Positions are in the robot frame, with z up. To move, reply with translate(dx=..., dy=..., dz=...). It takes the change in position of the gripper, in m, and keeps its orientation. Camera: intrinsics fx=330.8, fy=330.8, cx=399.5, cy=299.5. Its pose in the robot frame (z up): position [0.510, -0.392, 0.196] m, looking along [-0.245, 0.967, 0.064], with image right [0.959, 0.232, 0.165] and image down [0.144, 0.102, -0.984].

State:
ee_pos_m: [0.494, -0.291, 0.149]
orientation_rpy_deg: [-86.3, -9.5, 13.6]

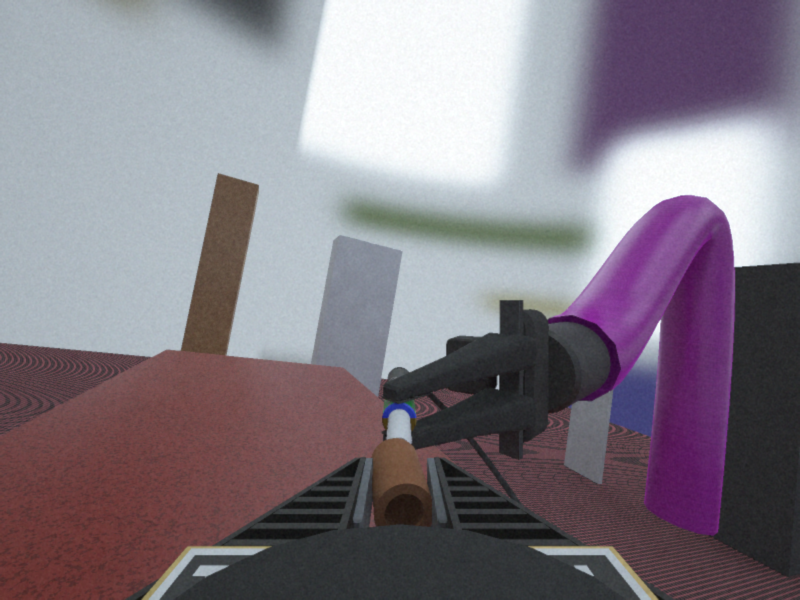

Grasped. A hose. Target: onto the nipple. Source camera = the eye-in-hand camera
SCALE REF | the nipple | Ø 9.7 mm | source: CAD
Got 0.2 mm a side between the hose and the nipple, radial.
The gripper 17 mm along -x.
translate(dx=-0.017, dy=0.000, dz=0.000)
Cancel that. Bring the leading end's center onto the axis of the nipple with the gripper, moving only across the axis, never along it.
translate(dx=0.002, dy=0.001, dz=-0.001)
